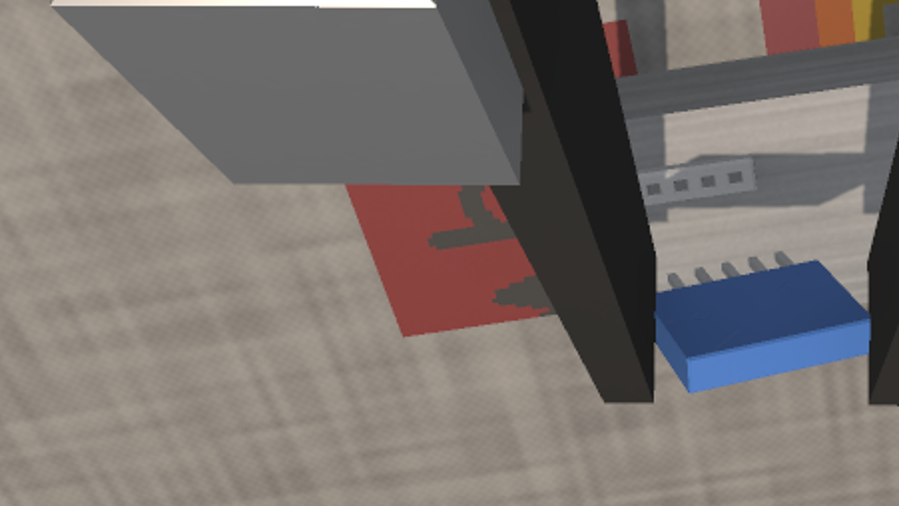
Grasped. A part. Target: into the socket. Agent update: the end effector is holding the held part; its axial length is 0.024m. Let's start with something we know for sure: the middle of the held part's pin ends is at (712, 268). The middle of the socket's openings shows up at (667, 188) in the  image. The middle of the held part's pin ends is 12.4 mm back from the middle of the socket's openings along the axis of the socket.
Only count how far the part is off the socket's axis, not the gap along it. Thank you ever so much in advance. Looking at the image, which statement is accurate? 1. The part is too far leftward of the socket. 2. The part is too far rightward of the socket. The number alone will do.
2

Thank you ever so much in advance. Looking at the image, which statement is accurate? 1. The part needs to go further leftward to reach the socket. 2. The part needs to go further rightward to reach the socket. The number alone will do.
1

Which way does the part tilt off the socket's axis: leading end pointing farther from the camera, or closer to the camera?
Farther

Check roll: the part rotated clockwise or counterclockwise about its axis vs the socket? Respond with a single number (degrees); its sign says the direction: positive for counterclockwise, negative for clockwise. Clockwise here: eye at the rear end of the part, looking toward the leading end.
-7.0

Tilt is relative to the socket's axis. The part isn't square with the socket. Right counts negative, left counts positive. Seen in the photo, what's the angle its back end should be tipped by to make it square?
16.7°

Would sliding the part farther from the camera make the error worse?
Yes

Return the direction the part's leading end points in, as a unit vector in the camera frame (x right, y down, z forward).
[-0.32, -0.49, 0.81]

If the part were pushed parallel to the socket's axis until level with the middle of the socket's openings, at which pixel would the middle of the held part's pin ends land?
(707, 209)
